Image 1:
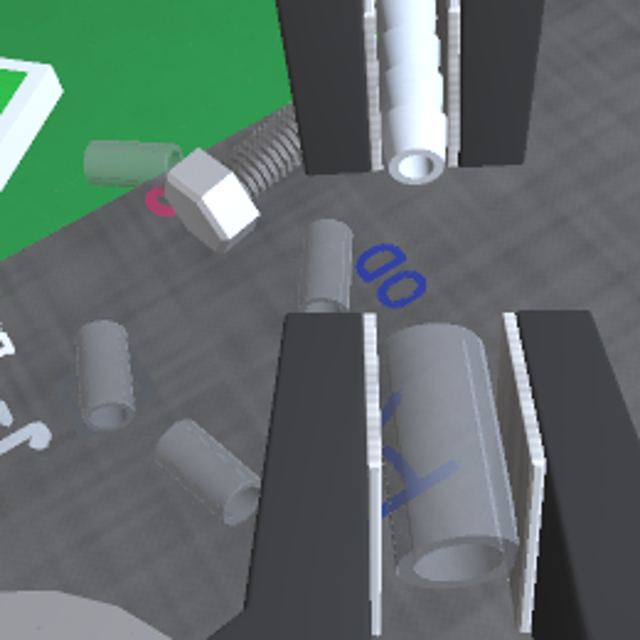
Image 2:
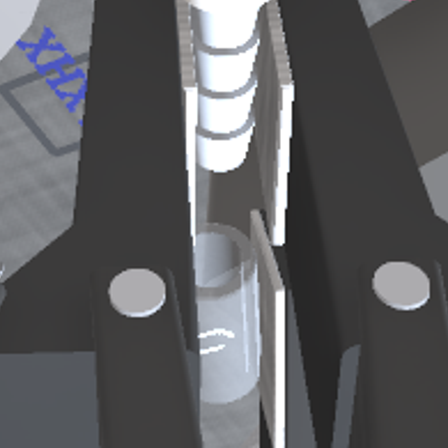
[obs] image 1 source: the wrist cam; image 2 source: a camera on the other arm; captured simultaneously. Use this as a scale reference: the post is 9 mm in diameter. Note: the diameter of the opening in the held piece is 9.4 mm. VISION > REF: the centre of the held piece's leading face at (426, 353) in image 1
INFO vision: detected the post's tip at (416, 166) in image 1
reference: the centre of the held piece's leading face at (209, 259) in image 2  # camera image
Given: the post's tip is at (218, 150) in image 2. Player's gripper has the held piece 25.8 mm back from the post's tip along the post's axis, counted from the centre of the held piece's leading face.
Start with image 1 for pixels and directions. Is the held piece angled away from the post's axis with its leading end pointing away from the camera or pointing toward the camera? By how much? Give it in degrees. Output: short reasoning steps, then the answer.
Leading end at (426, 353)
20 mm back along its center line: (451, 513)
If it were straight, that would be at (438, 514)
The difference has a component of 0.5 px away from the camera
At about 4.06 px/mm, that's 0.5 / 4.06 = 0.1 mm
Its rear end leans asin(0.1 / 20) = 0° that way
Answer: 0°
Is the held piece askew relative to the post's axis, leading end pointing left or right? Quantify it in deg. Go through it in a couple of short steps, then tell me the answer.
Leading end at (426, 353)
20 mm back along its center line: (451, 513)
If it were straight, that would be at (438, 514)
The difference has a component of 13.5 px right
At about 9.41 px/mm, that's 13.5 / 9.41 = 1.4 mm
Its rear end leans asin(1.4 / 20) = 4° that way, so its leading end points left
Answer: Left, 4°
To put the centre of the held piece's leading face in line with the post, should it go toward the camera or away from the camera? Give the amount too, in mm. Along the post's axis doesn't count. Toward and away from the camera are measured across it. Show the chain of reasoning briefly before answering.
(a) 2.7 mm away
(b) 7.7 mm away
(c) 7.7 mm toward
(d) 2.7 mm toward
Image 1: leading end at (426, 353), post at (416, 166)
Image 2: leading end at (209, 259), post at (218, 150)
Let g be the gap along the axis, d the offset away from image 1's camera, and s the offset to the right in image 1
s ≈ -0.5 mm
In image 1 it looks 21.6 mm out along the axis: 0.77 g + 0.64 d = 21.6
In image 2 it looks 15.3 mm out along the axis: 0.67 g - 0.74 d - 0.05 s = 15.3
Solving: g = 25.8 mm, d = 2.7 mm
Answer: d
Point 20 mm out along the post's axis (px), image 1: (426, 298)
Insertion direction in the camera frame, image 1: [-0.04, -0.80, 0.60]
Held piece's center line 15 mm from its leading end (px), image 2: (215, 322)
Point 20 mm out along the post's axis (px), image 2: (214, 249)
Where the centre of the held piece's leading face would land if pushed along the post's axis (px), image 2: (214, 134)
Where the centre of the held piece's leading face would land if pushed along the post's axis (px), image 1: (413, 180)
